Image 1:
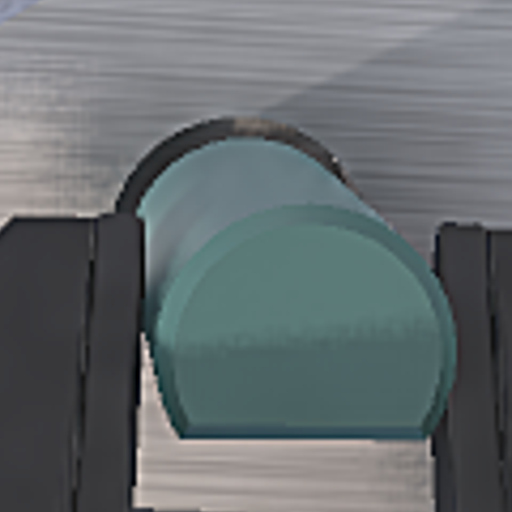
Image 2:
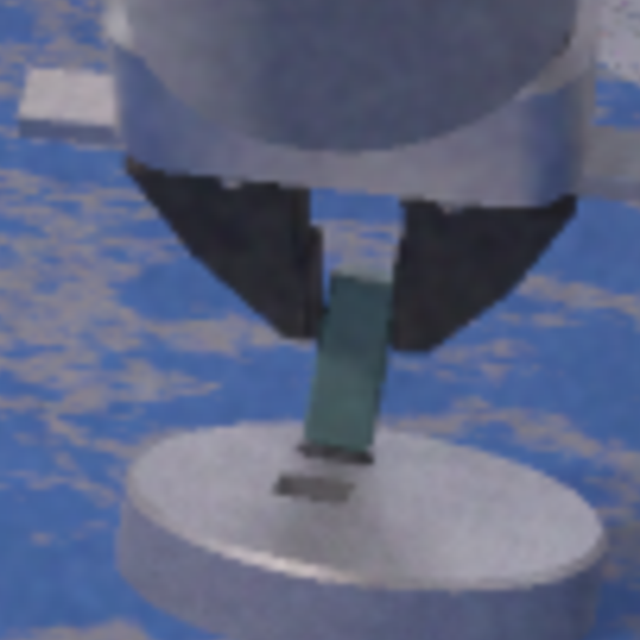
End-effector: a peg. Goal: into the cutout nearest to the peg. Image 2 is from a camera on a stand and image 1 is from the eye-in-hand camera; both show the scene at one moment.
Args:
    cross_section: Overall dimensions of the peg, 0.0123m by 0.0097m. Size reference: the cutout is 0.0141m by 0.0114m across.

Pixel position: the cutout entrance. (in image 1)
(239,247)
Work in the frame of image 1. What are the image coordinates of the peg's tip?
(244,253)
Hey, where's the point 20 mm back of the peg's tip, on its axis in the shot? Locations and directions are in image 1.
(282,316)
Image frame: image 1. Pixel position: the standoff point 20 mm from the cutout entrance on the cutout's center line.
(257,308)
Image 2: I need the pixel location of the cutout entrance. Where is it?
(334,453)
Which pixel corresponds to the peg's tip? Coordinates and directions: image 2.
(336,443)
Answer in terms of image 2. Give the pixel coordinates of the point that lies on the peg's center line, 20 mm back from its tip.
(356,332)
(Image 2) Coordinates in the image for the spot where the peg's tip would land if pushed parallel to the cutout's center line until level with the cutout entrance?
(335,454)
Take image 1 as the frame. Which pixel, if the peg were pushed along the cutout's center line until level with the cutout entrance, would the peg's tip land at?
(243,248)
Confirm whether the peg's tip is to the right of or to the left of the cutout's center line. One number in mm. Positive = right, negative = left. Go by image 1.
0.2
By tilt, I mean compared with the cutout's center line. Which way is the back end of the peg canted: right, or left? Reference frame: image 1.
It's canted right.
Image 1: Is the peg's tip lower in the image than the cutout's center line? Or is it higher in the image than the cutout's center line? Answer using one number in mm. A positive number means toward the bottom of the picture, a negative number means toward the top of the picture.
0.0
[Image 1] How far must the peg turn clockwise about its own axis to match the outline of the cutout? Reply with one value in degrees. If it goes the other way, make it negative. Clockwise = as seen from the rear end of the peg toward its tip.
1.6
